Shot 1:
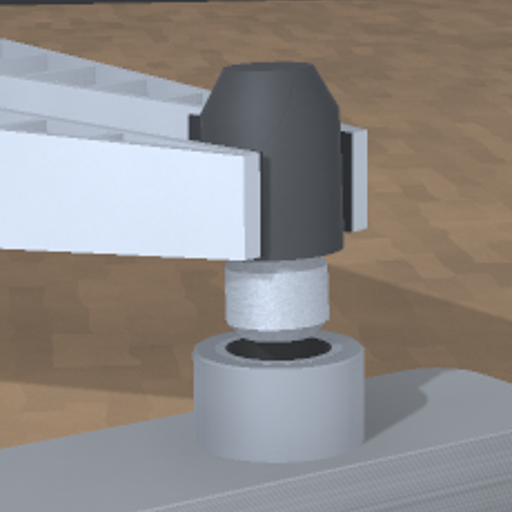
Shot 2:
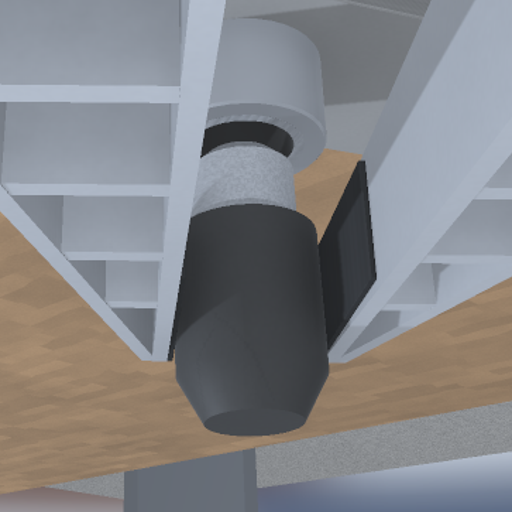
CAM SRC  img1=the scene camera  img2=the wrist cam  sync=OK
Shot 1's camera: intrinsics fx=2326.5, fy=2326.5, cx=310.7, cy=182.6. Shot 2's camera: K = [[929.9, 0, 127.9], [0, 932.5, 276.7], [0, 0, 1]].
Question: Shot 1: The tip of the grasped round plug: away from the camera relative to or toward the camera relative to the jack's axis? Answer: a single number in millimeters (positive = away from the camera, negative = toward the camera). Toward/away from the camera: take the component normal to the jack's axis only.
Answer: -0.1
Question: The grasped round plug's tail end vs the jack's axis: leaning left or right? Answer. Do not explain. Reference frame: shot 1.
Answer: left
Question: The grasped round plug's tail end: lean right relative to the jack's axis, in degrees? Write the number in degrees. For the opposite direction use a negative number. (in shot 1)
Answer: -2
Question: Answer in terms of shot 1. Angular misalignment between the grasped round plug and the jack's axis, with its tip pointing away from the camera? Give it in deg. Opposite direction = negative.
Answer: -2
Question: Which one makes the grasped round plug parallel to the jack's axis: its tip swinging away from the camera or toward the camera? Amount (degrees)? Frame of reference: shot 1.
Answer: away, 2°
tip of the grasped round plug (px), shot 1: (278, 334)
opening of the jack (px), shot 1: (278, 347)
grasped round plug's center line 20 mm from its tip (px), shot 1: (273, 211)
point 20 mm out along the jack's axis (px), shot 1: (277, 225)
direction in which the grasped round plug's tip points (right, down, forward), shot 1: [0.04, 0.99, 0.15]
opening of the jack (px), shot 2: (240, 148)
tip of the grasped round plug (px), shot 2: (239, 160)
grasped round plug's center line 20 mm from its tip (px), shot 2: (246, 273)
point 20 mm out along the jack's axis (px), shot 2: (244, 262)
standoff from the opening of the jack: 2.2 mm
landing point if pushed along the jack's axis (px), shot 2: (239, 148)
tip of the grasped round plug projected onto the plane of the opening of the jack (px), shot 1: (278, 347)
